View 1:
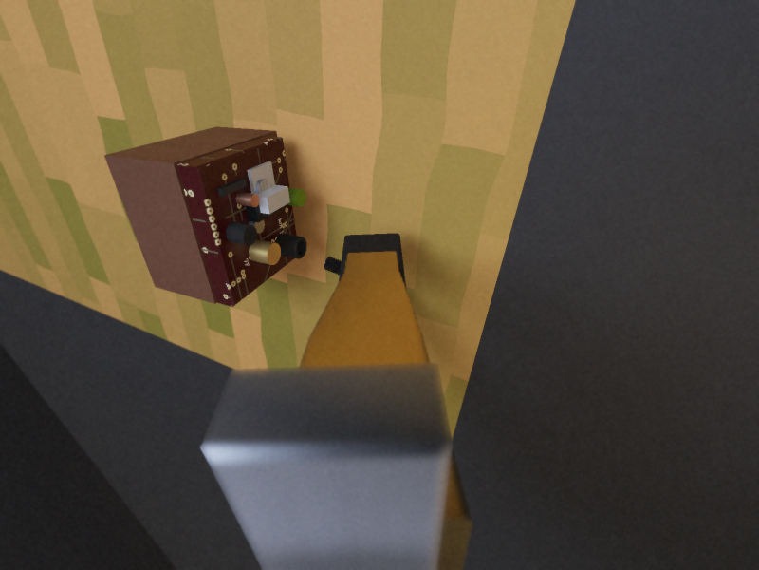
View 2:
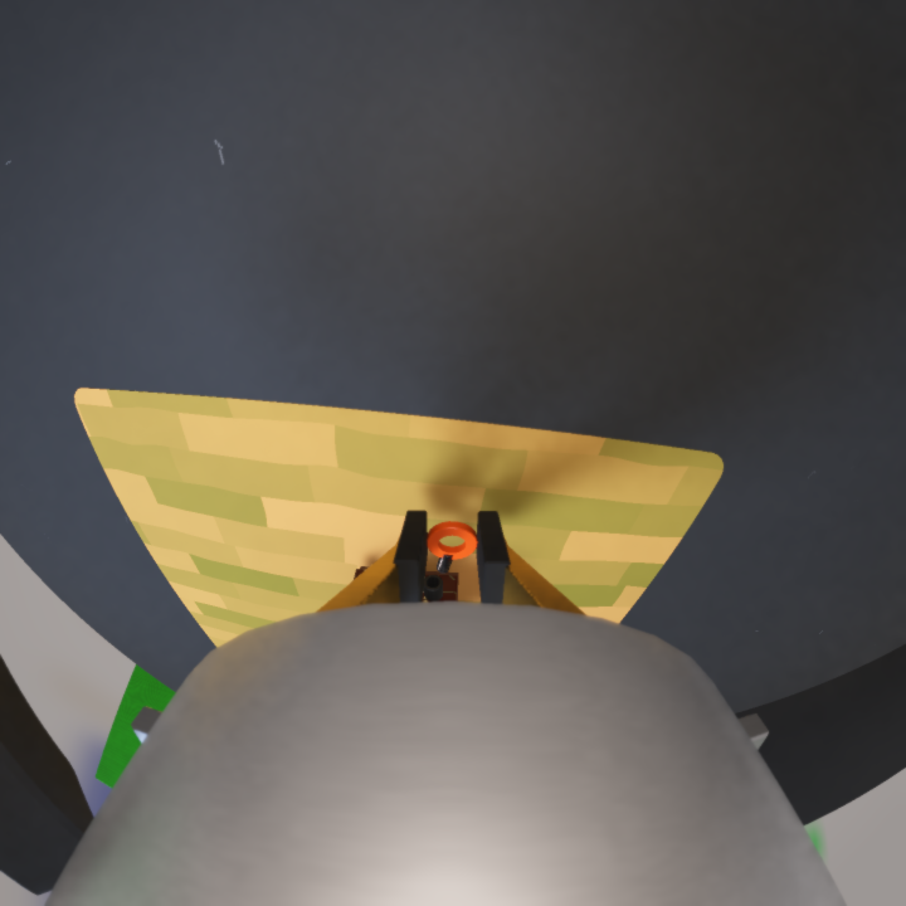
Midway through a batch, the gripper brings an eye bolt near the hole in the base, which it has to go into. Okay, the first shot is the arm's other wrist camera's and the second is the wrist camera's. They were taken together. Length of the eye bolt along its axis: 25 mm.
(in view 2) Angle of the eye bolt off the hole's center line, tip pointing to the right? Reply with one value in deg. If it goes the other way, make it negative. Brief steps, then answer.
Tip at (442, 568)
20 mm back along its center line: (454, 534)
If it were straight, that would be at (442, 533)
The difference has a component of 12.4 px to the right
At about 2.98 px/mm, that's 12.4 / 2.98 = 4.2 mm
Its back end leans asin(4.2 / 20) = 12° that way, so its tip points to the left
So: -12
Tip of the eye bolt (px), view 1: (327, 262)
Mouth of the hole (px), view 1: (301, 248)
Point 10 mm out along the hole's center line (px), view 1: (326, 253)
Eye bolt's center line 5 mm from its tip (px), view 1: (339, 267)
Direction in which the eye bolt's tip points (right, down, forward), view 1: [-0.90, -0.36, 0.23]
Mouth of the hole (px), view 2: (432, 582)
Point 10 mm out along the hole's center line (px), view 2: (432, 567)
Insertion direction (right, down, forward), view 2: [-0.01, 0.78, 0.62]
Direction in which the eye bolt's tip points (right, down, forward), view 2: [-0.22, 0.77, 0.61]
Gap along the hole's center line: 9.7 mm
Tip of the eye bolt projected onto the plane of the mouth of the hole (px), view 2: (442, 582)
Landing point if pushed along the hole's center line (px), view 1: (303, 257)
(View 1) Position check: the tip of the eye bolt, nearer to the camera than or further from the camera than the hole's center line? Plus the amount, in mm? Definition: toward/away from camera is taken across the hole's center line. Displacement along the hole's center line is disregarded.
2.2 mm further
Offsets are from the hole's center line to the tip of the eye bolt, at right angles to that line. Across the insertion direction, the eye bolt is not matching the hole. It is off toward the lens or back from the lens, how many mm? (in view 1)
Back from the lens, 2.2 mm.
